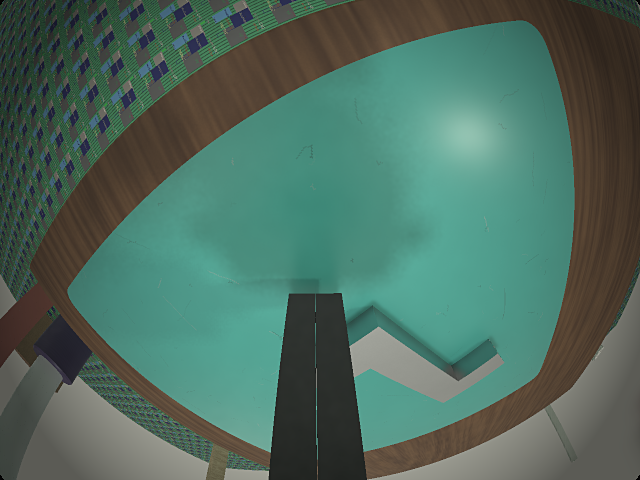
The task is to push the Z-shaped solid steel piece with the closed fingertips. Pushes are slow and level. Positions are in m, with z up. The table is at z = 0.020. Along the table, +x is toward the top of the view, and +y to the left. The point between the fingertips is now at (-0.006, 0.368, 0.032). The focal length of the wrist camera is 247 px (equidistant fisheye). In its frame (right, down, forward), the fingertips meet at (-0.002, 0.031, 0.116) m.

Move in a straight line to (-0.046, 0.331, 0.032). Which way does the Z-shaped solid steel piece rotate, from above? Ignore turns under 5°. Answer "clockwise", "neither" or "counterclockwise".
neither

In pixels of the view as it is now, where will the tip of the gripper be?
(378, 351)

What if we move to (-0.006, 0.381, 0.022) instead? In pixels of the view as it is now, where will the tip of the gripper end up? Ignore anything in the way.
(290, 292)

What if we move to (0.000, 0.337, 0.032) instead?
(380, 294)
